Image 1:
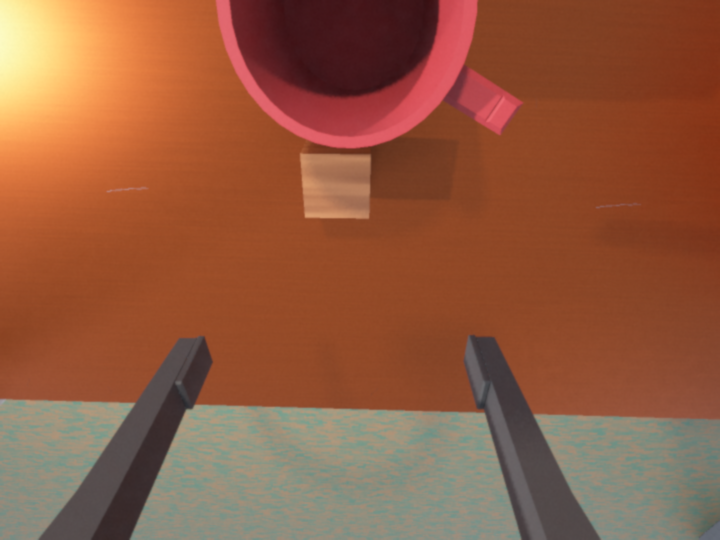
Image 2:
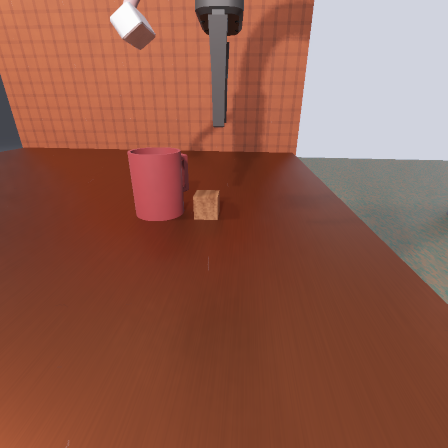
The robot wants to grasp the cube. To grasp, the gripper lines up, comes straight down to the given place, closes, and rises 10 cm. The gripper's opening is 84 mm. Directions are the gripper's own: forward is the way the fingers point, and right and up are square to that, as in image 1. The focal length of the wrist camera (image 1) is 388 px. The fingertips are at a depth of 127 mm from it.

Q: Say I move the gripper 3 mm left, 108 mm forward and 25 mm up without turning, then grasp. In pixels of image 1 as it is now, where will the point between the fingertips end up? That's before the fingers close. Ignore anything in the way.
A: (341, 164)

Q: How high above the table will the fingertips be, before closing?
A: 15 mm

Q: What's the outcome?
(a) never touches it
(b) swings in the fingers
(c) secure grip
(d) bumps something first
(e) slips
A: c
